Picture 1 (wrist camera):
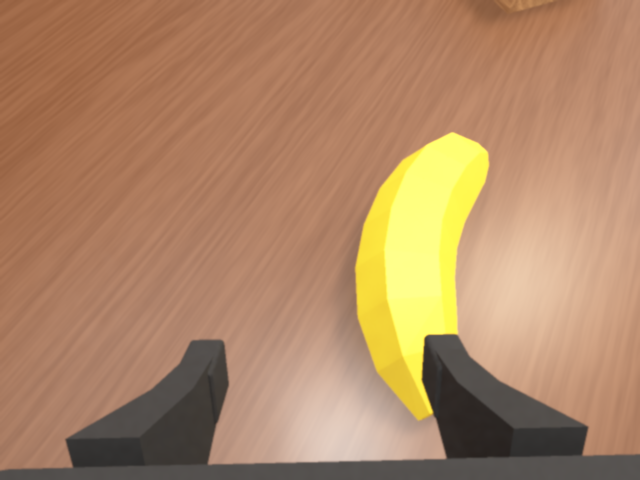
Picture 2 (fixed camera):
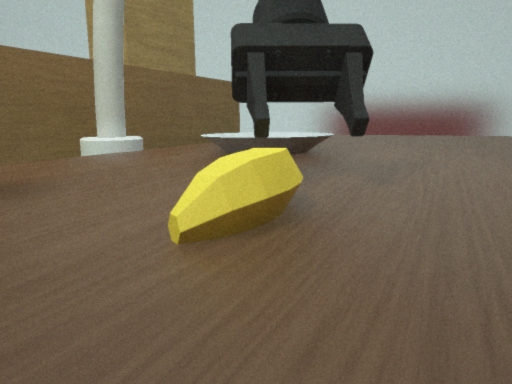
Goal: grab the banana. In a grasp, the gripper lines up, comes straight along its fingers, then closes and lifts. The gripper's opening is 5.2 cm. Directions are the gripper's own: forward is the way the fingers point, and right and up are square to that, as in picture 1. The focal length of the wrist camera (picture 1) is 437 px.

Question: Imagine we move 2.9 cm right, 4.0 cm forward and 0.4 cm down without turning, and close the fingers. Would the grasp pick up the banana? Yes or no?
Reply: Yes

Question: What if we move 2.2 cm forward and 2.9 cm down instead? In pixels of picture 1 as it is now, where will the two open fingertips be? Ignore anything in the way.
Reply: [248, 398] and [402, 394]

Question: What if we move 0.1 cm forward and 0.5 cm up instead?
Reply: [226, 343] and [422, 338]

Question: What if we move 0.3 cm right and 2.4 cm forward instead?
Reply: [250, 317] and [412, 313]

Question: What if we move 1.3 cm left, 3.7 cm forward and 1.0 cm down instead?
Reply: [215, 325] and [361, 322]
